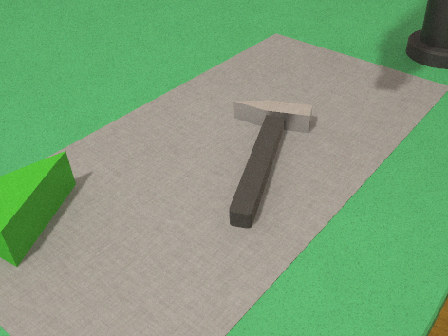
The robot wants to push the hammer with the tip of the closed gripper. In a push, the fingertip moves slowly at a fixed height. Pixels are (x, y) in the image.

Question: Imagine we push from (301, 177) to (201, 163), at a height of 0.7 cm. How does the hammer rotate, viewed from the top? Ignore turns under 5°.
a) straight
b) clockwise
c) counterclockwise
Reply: b
